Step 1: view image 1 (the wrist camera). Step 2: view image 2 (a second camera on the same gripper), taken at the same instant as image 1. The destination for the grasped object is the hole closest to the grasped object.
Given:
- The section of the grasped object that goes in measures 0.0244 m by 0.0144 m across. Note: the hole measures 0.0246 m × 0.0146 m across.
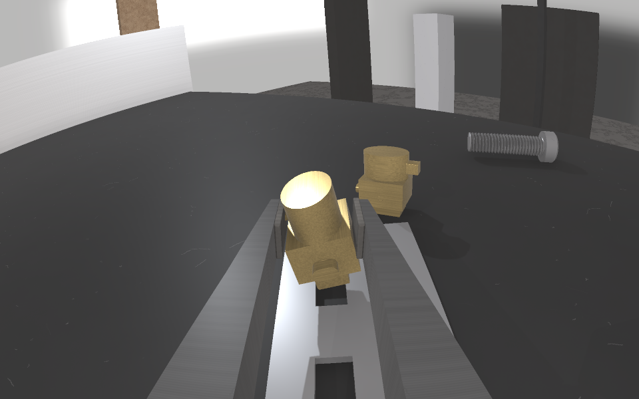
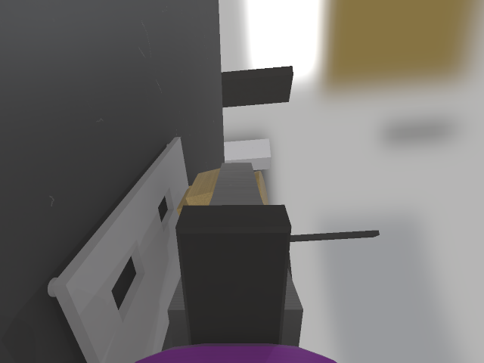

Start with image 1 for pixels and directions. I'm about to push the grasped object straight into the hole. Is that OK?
No. Swing the grasped object's rear end 11° right and 3° farther from the camera, pivoting on its tip. Move the grasped object 1.8 mm left and 0.7 mm closer to the camera. Then guide it straight in.

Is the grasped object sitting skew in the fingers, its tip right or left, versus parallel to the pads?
right

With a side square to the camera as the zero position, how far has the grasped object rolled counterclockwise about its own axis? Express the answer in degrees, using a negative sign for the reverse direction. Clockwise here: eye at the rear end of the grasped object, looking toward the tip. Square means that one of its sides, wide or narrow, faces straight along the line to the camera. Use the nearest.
-10
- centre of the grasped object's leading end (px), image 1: (333,269)
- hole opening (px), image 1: (330,288)
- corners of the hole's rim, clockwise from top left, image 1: (315,273), (344,271), (347,304), (315,306)
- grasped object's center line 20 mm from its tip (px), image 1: (321,235)
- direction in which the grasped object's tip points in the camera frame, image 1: [0.27, 0.84, 0.47]
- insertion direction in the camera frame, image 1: [0.08, 0.90, 0.44]
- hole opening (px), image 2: (166,208)
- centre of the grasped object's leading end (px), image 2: (186,209)
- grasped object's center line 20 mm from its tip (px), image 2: (220,201)
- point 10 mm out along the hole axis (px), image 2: (184,207)
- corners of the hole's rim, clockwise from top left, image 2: (169,186), (174,209), (163,232), (157,207)
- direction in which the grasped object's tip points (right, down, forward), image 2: [-0.96, 0.22, 0.18]
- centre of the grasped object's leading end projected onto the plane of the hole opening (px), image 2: (167,210)
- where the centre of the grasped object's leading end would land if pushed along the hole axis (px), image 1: (334,287)

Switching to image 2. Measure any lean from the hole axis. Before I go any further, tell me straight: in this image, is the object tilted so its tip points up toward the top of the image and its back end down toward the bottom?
No

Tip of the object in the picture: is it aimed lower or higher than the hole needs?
lower

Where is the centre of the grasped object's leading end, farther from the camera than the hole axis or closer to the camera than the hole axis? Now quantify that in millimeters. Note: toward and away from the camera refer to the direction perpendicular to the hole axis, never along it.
1.5 mm farther

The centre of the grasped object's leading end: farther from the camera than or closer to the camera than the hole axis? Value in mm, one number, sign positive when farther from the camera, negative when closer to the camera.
1.5
